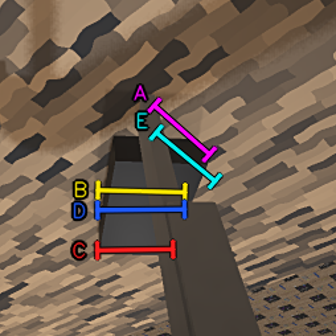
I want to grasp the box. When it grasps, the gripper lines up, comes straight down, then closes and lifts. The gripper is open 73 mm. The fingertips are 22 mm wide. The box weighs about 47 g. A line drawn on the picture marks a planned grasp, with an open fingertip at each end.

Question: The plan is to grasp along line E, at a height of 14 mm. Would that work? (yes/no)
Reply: no
